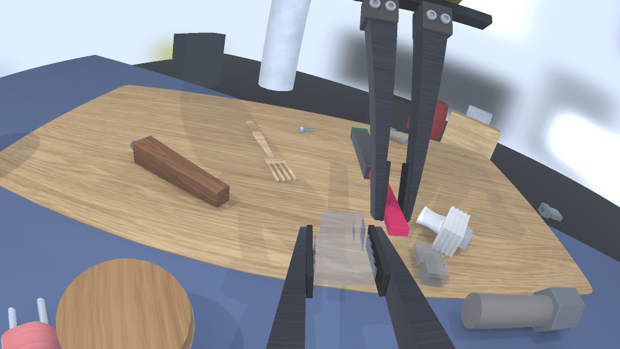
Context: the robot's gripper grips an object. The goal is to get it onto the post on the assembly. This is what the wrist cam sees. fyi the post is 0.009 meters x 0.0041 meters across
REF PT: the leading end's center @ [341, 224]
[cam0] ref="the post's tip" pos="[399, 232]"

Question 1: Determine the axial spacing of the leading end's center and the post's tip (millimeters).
2

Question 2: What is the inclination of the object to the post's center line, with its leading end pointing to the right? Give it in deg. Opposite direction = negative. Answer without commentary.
+1

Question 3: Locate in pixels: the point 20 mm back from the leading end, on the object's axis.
[343, 254]

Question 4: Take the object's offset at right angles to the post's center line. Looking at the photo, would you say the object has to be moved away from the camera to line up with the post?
Yes

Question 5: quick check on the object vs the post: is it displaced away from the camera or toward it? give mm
toward the camera, 14 mm

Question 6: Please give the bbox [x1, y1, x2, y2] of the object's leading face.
[320, 211, 362, 236]

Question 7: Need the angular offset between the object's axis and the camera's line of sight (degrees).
33

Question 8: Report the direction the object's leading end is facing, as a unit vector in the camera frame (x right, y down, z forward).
[0.05, -0.39, 0.92]

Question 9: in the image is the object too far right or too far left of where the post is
too far left

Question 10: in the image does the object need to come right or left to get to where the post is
right

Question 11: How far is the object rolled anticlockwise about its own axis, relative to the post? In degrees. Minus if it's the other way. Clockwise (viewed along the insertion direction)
+5

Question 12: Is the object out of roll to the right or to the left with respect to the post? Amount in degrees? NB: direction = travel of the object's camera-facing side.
5° left

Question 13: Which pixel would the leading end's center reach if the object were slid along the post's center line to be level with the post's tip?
[340, 221]

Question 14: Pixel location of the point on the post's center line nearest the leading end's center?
[400, 235]

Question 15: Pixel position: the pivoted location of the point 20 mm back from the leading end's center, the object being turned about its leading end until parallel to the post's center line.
[344, 254]

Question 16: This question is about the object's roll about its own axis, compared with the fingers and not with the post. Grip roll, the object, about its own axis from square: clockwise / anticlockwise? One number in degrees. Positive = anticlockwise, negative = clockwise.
0

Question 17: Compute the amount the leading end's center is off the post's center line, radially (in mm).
27
